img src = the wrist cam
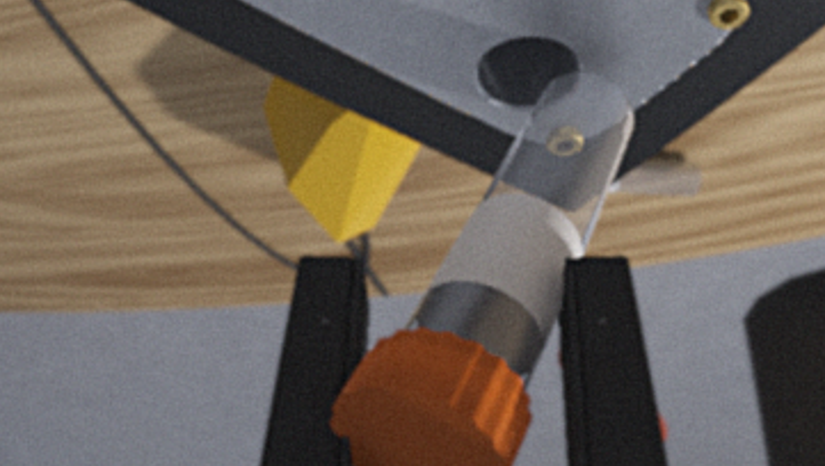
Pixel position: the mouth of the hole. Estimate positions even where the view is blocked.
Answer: [528, 75]
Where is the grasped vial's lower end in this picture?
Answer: [587, 111]
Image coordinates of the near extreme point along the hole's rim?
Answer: [524, 39]
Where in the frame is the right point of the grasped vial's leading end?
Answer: [629, 113]
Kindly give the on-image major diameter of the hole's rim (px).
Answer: 103
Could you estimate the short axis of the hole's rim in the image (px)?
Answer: 70
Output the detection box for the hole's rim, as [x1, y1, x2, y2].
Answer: [477, 39, 580, 109]
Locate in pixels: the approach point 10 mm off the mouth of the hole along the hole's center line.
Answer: [532, 133]
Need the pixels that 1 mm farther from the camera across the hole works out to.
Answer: 5.1
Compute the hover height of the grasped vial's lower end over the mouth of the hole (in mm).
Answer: 4.0
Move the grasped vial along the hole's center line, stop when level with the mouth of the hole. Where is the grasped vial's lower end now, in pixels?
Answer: [584, 89]
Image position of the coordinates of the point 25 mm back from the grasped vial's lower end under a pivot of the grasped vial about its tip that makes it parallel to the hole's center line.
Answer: [605, 272]
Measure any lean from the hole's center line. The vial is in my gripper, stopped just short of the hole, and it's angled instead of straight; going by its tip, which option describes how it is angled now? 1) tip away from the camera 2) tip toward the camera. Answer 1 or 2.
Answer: 1
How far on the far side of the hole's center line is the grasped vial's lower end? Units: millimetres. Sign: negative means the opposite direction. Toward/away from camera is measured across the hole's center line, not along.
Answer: +3.8
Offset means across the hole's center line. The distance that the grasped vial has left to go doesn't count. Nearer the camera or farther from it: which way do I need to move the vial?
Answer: Nearer the camera.
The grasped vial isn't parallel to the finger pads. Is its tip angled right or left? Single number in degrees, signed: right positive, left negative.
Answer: +20
